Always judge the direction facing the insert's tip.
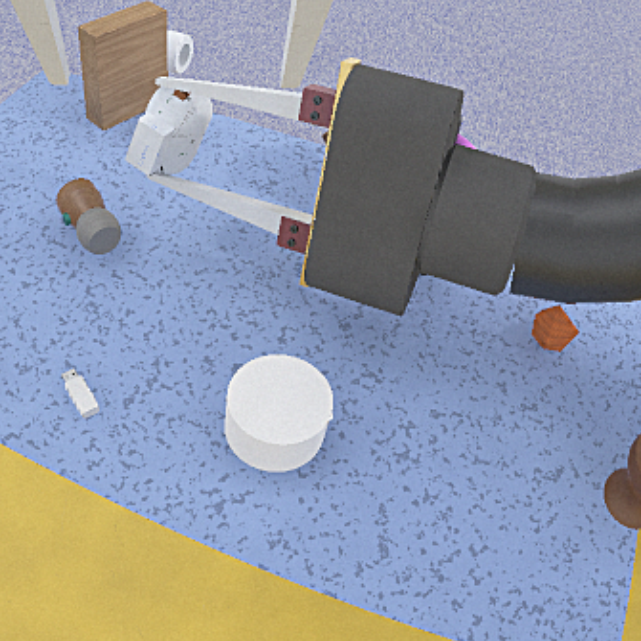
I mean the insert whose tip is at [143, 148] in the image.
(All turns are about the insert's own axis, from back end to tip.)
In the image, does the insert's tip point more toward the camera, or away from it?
Toward
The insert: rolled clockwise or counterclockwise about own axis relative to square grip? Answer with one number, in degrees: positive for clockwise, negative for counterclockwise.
19
